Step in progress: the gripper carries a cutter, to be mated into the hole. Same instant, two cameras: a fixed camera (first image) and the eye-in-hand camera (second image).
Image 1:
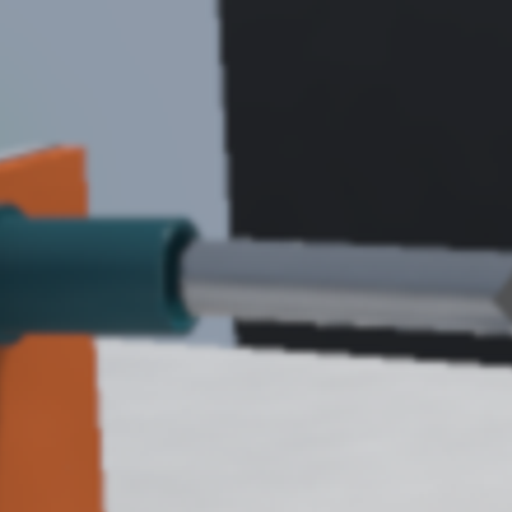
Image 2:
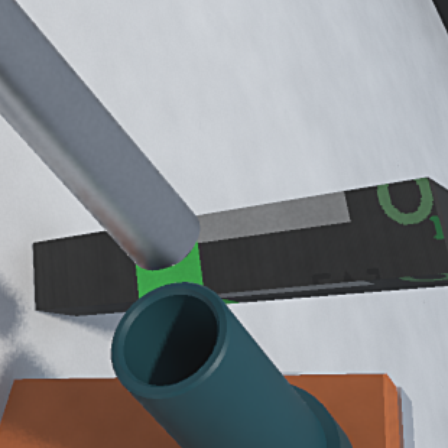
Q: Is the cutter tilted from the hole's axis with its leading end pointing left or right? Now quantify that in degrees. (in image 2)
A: 2° right
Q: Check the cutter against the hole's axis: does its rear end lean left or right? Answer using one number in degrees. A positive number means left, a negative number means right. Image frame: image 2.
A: +2
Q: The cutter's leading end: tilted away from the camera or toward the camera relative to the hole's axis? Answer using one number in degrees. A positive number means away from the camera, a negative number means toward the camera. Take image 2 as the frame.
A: -1
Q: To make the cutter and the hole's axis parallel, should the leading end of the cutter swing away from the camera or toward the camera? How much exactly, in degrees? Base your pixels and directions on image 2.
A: 1° away
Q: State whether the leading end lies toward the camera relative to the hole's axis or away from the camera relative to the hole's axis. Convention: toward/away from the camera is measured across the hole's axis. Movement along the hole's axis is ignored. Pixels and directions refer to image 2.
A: away
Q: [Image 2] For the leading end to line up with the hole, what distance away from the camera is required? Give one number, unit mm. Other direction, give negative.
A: -7
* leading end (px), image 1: (191, 276)
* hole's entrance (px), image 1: (184, 276)
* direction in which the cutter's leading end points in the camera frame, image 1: [-0.91, -0.03, 0.40]
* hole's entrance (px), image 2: (166, 335)
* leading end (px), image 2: (168, 243)
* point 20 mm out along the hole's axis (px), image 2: (92, 249)
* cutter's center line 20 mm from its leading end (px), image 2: (92, 156)
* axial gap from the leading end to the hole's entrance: 6 mm
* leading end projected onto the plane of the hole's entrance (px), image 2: (189, 268)
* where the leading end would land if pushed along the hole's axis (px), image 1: (153, 275)
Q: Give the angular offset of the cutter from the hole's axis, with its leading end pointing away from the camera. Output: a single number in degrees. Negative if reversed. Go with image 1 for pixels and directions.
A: 0
